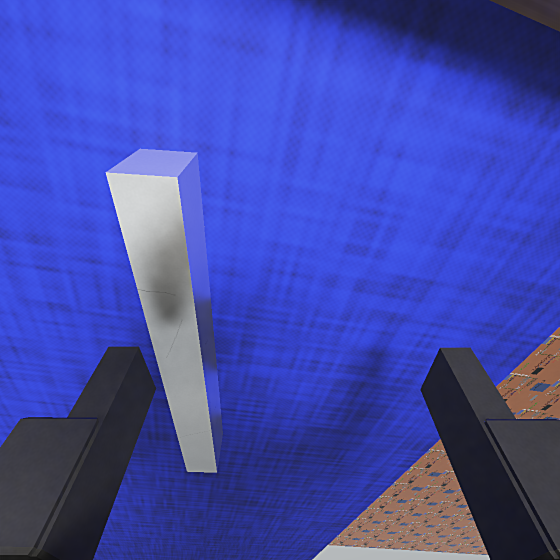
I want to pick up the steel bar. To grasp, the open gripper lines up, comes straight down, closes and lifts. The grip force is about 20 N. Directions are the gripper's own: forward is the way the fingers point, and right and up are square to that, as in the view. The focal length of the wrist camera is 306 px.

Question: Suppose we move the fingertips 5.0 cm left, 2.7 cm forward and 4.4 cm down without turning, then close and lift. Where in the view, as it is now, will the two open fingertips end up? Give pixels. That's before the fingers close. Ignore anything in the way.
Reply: (92, 376) and (286, 377)

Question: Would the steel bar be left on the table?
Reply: No
